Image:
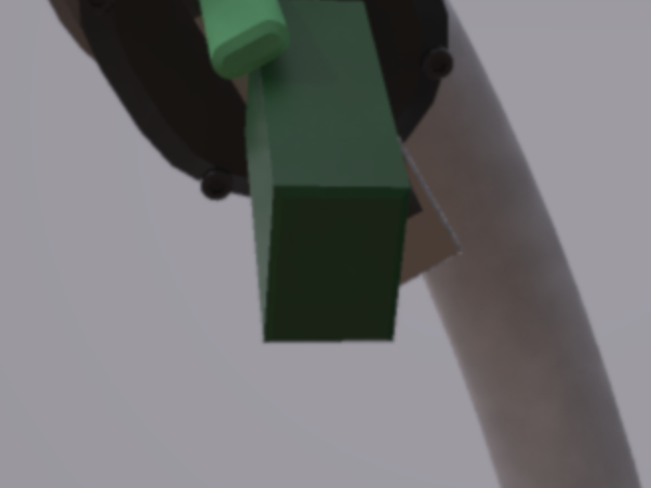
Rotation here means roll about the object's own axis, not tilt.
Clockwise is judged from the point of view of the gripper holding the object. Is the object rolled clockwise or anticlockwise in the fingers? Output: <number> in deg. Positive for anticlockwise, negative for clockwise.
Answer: 31.8
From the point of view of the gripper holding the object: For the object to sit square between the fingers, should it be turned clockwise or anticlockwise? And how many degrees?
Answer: 31.8° clockwise
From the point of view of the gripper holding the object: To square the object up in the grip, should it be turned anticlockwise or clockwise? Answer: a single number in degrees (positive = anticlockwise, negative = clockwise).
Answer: -31.8
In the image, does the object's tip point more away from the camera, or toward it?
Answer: Toward
